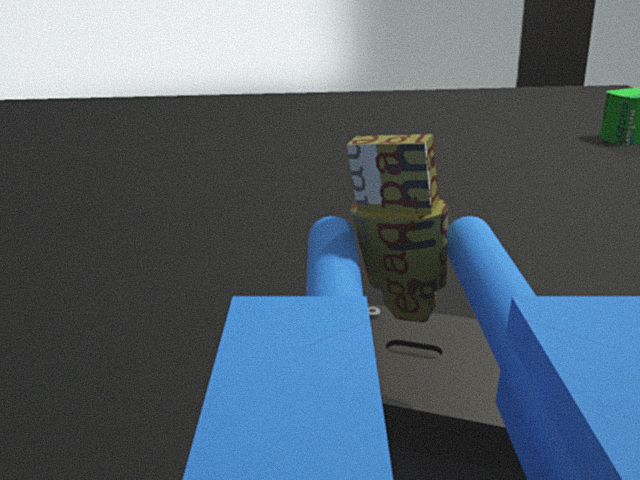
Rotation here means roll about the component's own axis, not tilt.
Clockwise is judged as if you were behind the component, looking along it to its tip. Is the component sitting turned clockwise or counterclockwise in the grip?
clockwise

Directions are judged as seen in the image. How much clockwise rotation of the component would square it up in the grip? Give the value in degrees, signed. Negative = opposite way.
-26

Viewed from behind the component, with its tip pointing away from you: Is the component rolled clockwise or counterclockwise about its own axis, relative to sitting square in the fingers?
clockwise
